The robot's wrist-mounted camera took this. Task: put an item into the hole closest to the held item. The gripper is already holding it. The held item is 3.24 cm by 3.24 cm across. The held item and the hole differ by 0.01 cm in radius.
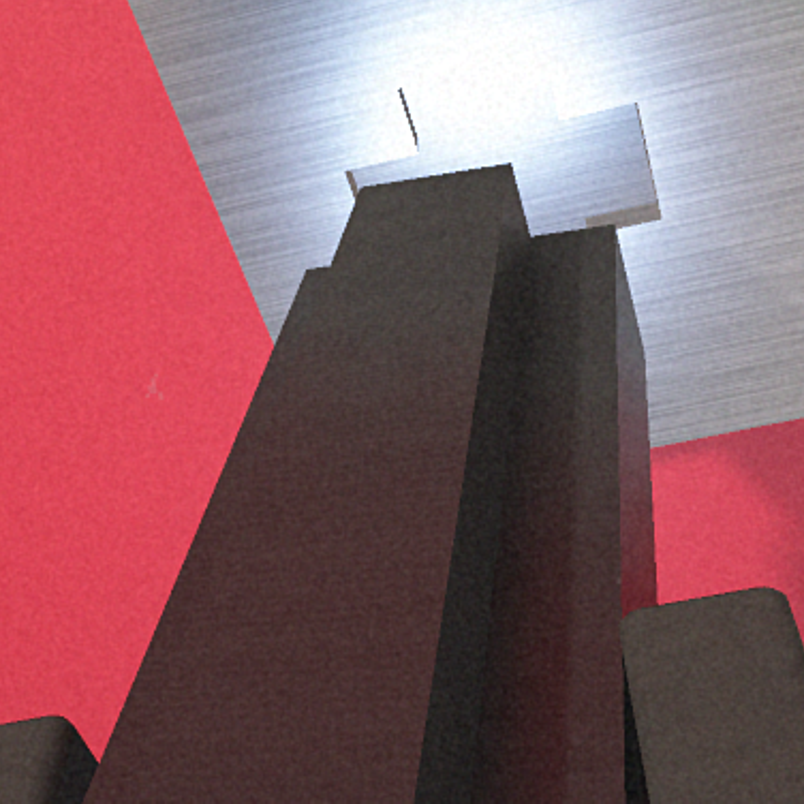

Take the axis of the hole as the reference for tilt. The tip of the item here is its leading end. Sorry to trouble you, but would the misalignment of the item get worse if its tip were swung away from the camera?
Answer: Yes

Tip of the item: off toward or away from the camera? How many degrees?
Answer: Away, 6°

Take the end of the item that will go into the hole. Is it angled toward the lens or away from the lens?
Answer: Away from the lens

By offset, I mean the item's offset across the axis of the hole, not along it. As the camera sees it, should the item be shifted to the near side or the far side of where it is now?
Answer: the near side

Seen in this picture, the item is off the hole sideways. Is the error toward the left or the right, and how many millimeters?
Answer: Toward the left, 4.7 mm

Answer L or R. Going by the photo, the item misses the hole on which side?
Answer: L

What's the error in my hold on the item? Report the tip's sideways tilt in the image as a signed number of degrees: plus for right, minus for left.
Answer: 8°

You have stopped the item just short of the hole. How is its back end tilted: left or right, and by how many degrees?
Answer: Left, 8°
